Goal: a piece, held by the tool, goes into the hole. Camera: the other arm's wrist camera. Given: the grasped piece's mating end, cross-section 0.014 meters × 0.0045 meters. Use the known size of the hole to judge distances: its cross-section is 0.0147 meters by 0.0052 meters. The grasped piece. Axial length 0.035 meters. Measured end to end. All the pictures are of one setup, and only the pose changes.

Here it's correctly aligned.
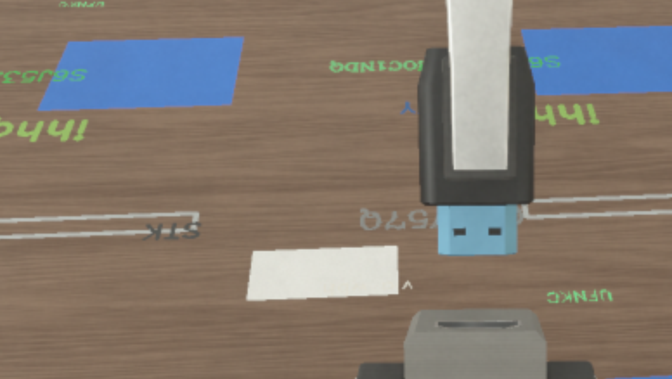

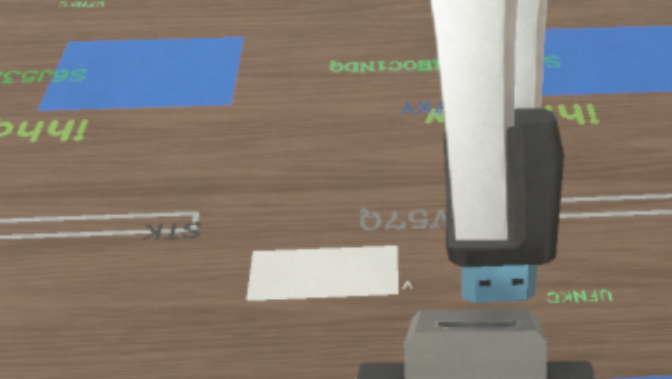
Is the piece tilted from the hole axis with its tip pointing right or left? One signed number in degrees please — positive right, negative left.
-2
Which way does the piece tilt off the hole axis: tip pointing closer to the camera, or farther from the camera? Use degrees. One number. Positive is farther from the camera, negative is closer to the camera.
18
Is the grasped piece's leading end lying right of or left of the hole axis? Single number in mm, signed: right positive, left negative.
3.9
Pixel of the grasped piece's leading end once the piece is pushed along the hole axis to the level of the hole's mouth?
(498, 315)
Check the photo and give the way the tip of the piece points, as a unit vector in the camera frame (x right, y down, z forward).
[-0.01, 0.85, 0.52]

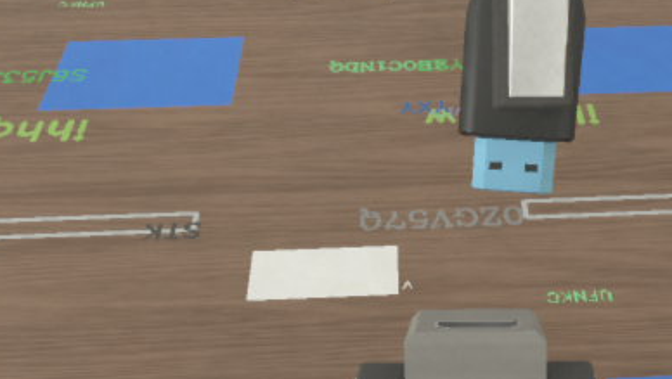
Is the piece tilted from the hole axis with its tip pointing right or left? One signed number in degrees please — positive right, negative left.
-5
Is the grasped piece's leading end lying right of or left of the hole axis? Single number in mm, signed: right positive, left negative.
6.1
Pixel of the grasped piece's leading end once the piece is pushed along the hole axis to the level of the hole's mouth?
(511, 324)
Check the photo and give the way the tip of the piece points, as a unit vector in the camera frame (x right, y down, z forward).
[-0.07, 0.97, 0.23]

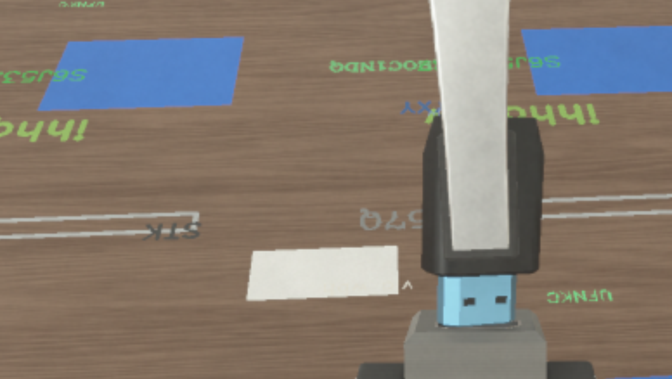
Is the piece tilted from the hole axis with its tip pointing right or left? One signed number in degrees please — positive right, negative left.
-2
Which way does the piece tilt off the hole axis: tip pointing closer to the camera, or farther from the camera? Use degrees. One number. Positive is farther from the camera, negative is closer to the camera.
-1
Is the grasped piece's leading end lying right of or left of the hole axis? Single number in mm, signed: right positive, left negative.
0.1
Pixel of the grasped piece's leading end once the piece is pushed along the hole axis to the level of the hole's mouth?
(478, 332)
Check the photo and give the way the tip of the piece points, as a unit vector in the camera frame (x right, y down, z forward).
[-0.02, 0.98, 0.22]

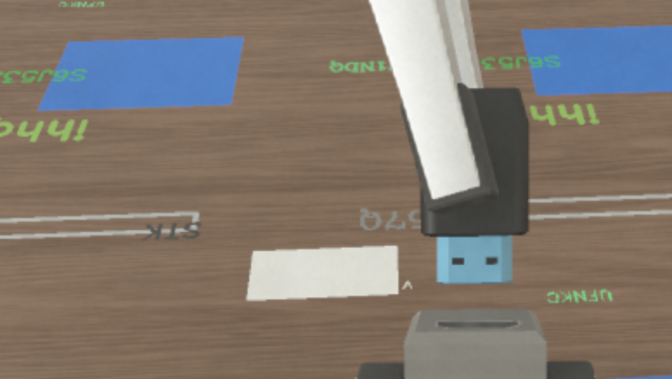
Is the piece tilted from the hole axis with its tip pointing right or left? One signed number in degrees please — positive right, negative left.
0
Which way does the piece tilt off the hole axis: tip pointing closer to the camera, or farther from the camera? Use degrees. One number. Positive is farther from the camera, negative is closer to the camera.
-3
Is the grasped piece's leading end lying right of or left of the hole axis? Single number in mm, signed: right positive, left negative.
-0.5
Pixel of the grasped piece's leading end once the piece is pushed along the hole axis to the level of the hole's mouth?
(475, 317)
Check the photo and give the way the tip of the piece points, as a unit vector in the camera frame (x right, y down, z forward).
[0.01, 0.98, 0.18]
